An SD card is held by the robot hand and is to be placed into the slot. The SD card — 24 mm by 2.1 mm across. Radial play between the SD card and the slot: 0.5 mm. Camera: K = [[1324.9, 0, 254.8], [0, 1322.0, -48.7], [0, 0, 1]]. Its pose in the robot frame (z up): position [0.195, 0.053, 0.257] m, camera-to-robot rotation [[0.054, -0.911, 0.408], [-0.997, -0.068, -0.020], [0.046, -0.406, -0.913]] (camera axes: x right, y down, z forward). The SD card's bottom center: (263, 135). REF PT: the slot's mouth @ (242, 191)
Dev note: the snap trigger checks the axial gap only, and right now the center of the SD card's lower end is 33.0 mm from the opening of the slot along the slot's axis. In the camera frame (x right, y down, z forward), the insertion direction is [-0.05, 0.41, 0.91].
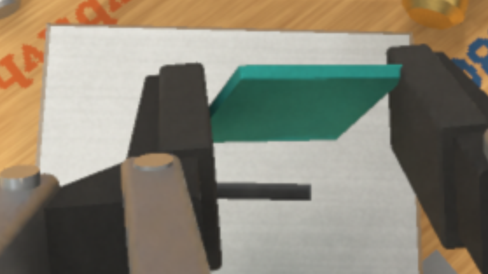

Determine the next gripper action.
Swing the SD card's tail end 12 deg left, pivoting on its bottom. Roll it 6 deg clockwise, as seen from its tail end. Shift the SD card 2.1 mm left and 0.9 mm down in the image. Then slide it straight in.
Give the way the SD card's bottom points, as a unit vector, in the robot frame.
[-0.02, 0.21, -0.98]
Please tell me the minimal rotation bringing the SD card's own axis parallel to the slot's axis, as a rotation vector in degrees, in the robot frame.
[-12, -1, 0]
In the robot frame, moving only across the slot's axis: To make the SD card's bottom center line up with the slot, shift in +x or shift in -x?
-x
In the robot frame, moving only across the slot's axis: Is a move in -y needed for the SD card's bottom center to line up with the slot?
no
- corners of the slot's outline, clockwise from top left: (174, 181), (311, 183), (311, 201), (173, 198)
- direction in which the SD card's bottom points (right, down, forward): [-0.25, 0.40, 0.88]
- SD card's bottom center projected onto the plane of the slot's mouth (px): (254, 186)
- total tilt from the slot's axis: 12 deg
